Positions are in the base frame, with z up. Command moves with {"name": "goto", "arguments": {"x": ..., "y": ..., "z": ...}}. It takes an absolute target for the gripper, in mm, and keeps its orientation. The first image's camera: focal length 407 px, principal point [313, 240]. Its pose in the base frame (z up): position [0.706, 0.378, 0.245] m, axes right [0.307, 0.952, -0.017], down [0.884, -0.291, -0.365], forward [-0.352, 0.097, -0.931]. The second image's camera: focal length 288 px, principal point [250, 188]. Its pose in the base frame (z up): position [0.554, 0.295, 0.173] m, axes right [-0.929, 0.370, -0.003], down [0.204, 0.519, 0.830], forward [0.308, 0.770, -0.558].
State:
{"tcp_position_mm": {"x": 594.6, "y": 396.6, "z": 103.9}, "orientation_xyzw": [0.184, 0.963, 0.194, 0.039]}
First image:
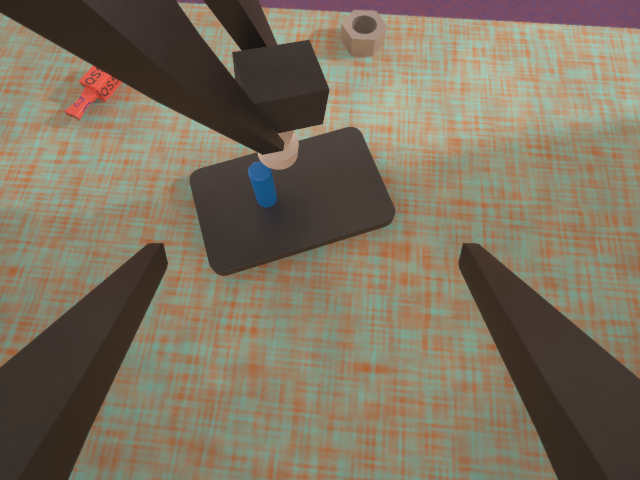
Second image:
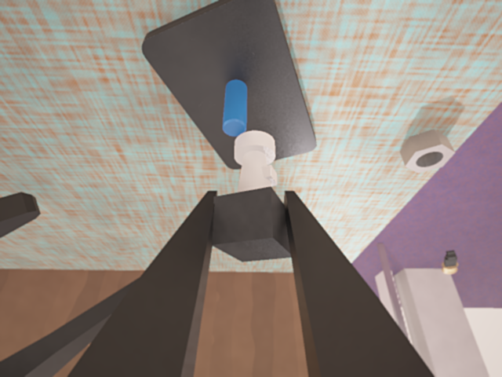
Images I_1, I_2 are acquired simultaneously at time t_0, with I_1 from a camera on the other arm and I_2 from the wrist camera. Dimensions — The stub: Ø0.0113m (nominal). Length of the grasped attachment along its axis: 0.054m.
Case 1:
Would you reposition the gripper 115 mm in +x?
{"name": "goto", "arguments": {"x": 709.6, "y": 396.6, "z": 103.9}}
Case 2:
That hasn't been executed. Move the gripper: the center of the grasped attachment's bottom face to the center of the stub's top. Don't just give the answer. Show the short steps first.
Now at {"x": 594.6, "y": 396.6, "z": 103.9}
Move by {"x": 6.0, "y": -11.1, "z": -1.3}
x: 594.6 + 6.0 = 600.6
y: 396.6 - 11.1 = 385.5
z: 103.9 - 1.3 = 102.6
Answer: {"name": "goto", "arguments": {"x": 600.6, "y": 385.5, "z": 102.6}}
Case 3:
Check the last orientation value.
[0.184, 0.963, 0.194, 0.039]
